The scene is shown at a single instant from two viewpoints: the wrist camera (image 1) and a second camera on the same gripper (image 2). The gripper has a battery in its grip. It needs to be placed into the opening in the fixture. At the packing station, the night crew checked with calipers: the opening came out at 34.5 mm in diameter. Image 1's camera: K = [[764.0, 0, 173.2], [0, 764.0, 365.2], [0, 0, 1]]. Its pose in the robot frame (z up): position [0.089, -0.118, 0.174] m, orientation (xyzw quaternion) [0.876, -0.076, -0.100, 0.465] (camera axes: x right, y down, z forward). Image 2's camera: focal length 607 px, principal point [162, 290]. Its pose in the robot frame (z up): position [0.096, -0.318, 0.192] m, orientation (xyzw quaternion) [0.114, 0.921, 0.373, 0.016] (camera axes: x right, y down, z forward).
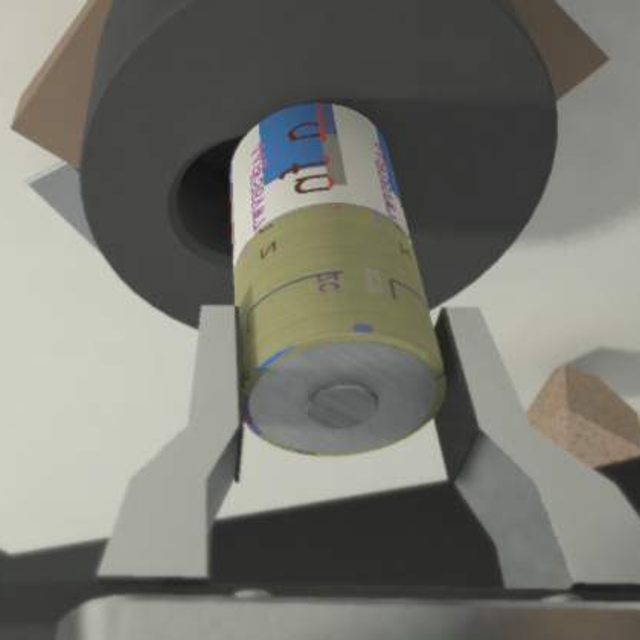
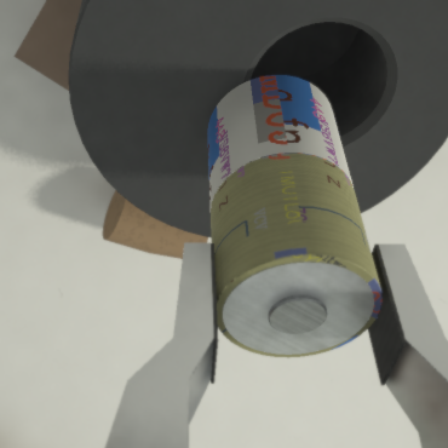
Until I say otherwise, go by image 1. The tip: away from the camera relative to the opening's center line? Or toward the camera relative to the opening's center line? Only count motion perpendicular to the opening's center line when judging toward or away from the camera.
toward
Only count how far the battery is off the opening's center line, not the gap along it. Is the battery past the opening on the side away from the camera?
No
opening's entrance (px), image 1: [252, 207]
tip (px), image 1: [308, 172]
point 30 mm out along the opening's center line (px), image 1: [259, 303]
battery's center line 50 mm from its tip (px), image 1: [333, 350]
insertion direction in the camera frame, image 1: [0.02, -0.77, 0.64]
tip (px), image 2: [269, 131]
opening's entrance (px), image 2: [317, 92]
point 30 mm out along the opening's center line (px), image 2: [337, 168]
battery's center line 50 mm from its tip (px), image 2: [290, 271]
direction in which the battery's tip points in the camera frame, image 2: [0.02, -0.76, 0.64]
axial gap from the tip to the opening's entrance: 1.4 mm
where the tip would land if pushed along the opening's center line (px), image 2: [269, 128]
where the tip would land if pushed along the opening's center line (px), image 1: [307, 168]
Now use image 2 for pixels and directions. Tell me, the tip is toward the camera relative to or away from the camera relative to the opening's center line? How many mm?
away, 6.7 mm
